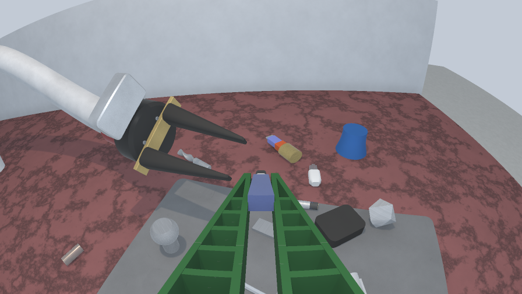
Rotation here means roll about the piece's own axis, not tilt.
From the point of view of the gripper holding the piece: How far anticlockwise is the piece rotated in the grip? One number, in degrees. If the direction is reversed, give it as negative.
0
